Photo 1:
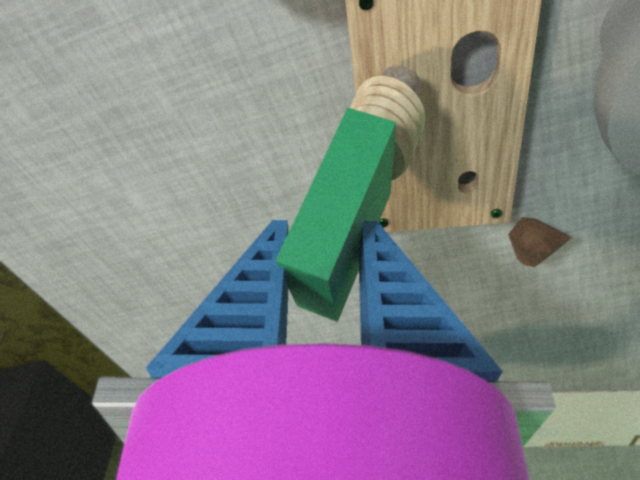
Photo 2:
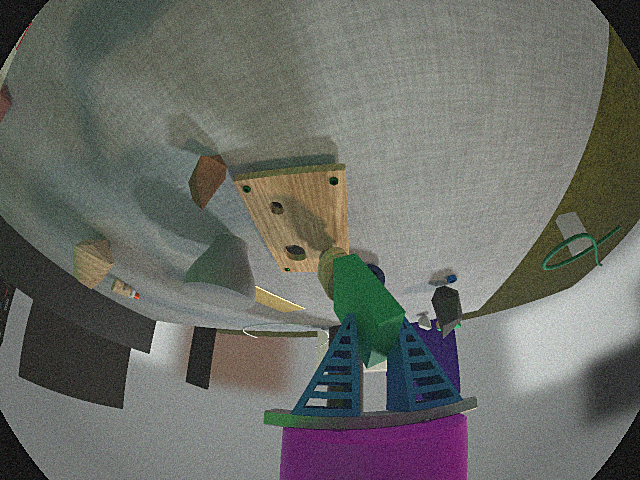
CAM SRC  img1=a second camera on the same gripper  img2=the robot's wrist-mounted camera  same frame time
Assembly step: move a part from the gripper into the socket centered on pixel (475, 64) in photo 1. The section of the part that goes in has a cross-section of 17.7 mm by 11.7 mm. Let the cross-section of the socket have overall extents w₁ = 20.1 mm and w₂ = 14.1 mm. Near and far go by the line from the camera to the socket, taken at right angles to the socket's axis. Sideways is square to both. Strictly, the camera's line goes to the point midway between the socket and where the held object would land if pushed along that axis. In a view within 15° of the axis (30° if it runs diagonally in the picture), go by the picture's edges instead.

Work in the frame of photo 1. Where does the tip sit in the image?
(401, 85)
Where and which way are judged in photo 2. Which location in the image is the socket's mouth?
(294, 253)
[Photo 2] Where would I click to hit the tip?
(327, 259)
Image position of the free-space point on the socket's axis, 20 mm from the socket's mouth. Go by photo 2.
(291, 280)
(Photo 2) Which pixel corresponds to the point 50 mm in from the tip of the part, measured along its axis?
(364, 315)
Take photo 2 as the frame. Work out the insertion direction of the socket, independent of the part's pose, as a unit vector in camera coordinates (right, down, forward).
[0.03, -0.82, 0.57]
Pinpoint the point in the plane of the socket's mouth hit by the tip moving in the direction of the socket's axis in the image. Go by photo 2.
(327, 251)
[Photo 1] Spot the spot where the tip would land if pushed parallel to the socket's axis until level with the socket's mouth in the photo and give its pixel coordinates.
(400, 75)
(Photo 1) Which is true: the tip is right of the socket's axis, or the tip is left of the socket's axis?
left
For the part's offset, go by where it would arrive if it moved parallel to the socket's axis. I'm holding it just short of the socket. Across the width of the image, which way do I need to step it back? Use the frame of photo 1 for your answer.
To the right.
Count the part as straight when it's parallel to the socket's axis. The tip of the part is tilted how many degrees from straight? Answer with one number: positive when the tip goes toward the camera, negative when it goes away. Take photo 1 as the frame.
+15.5°
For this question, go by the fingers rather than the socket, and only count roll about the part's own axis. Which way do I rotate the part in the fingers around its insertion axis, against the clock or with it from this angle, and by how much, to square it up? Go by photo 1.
With the clock, 5.1°
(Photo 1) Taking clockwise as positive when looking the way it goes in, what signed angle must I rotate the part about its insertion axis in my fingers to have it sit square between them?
5.1°
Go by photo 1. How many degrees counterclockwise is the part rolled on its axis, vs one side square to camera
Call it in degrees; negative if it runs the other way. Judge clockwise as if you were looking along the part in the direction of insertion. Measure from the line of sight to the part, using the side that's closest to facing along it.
11.7
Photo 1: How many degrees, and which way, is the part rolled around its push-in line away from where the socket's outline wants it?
8.1° clockwise.
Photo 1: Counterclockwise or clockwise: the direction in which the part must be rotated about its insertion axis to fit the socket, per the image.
counterclockwise
